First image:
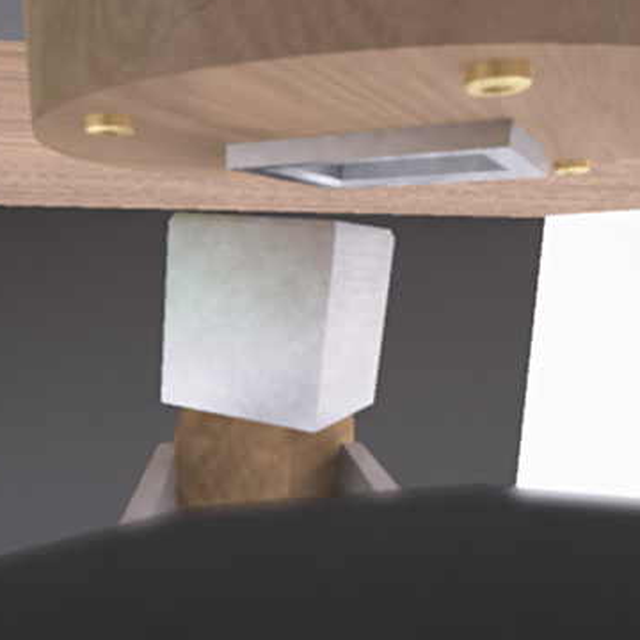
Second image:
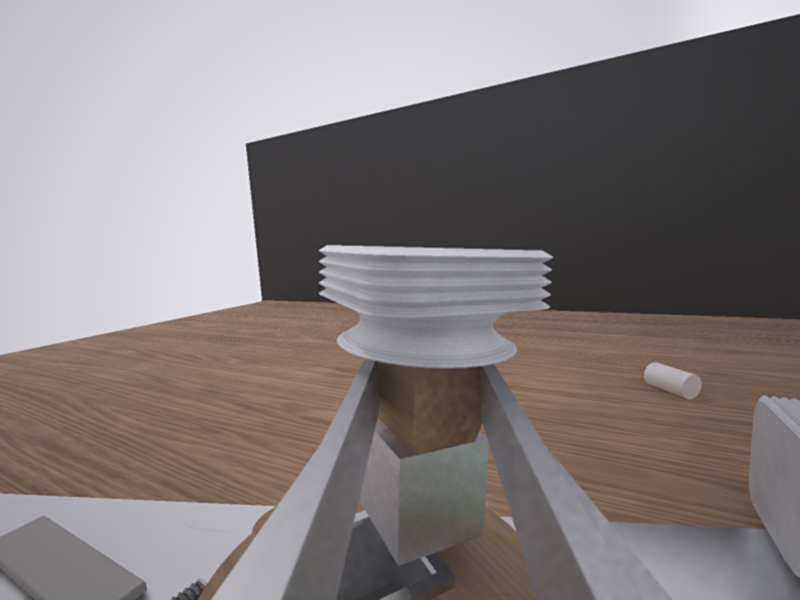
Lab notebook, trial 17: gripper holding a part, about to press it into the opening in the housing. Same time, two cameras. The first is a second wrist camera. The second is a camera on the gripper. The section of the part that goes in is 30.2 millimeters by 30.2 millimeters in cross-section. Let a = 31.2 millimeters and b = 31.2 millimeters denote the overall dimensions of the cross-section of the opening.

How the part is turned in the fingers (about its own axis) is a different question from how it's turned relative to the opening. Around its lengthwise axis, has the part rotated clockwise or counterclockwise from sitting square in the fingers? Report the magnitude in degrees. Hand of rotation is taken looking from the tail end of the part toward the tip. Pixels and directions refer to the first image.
29 deg counterclockwise

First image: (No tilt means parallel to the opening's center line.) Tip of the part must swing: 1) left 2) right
1

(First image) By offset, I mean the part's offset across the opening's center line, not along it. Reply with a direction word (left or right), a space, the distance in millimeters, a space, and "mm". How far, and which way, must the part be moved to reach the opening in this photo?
right 18 mm

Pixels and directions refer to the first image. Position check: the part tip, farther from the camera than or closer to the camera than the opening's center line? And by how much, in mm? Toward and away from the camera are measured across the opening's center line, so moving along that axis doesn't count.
4 mm farther

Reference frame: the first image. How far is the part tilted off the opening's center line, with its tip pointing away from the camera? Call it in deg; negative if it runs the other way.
-1

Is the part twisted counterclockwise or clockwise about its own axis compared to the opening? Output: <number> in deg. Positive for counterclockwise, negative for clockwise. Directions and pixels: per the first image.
0

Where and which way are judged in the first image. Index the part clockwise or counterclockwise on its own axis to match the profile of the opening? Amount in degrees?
0 deg
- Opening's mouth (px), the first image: x=397, y=173
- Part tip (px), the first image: x=287, y=221
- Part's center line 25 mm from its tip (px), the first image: x=275, y=361
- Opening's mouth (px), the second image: x=365, y=556
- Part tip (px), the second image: x=418, y=520
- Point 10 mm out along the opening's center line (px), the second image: x=363, y=527
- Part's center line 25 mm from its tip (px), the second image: x=421, y=449
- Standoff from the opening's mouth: 7 mm
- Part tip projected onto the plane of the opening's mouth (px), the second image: x=419, y=539
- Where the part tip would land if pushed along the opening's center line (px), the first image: x=288, y=178
